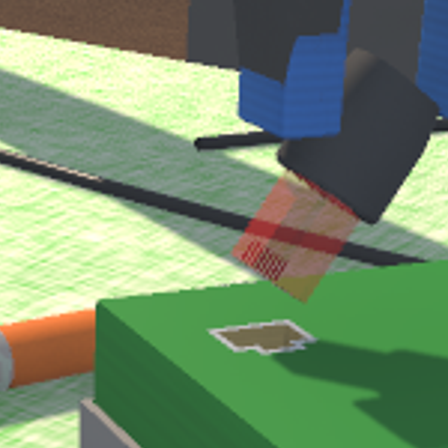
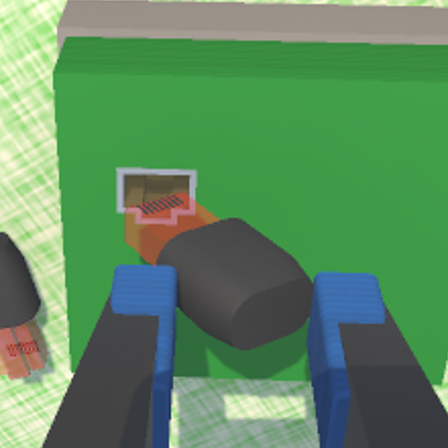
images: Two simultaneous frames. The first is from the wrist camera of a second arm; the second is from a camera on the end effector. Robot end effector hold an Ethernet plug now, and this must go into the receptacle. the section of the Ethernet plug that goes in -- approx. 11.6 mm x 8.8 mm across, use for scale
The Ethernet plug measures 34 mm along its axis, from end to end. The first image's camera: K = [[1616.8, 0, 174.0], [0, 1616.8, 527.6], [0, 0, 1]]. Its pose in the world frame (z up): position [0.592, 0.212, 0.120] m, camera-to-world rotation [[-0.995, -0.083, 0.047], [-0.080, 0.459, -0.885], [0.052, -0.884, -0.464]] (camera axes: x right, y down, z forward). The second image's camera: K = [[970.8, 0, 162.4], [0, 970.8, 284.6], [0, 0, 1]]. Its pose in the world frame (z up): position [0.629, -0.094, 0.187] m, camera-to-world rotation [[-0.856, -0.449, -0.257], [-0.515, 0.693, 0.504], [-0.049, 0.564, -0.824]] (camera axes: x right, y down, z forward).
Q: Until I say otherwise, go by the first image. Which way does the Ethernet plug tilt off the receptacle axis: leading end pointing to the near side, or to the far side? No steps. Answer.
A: near side
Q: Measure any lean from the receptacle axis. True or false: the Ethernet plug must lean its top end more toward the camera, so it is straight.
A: True
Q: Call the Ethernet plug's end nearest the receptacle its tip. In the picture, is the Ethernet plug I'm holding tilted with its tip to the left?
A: Yes
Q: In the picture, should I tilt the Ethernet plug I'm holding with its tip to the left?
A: No
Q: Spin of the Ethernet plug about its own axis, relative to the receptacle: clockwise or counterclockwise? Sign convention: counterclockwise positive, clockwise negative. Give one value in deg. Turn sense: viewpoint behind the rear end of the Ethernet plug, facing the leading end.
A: 0
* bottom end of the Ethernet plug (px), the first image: (267, 279)
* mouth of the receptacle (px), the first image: (262, 335)
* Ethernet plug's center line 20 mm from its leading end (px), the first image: (343, 163)
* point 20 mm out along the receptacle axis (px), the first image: (273, 205)
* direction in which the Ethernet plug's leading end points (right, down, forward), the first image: [-0.55, 0.83, 0.14]
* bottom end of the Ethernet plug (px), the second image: (153, 216)
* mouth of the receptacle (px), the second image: (156, 191)
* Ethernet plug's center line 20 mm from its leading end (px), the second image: (219, 270)
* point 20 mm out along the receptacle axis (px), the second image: (149, 251)
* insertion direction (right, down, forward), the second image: [0.05, -0.56, 0.82]
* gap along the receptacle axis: 0.0088 m
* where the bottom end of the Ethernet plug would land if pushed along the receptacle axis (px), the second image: (156, 191)
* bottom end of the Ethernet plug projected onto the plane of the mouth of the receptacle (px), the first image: (262, 335)
